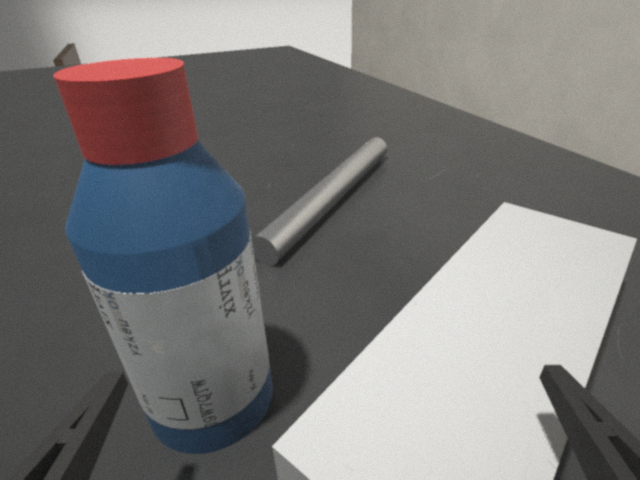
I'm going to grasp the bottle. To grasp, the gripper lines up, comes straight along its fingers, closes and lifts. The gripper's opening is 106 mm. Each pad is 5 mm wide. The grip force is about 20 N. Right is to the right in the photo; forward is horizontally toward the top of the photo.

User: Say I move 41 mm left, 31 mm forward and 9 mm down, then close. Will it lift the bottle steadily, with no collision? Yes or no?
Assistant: Yes

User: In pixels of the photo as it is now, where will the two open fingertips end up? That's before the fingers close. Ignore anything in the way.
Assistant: (49, 321) and (367, 315)

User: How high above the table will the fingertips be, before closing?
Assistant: 43 mm

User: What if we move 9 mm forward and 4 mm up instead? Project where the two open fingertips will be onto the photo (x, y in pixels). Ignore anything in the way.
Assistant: (134, 341) and (530, 333)

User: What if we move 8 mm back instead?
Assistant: (112, 404) and (556, 398)

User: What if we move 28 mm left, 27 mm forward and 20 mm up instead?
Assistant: (46, 257) and (415, 249)
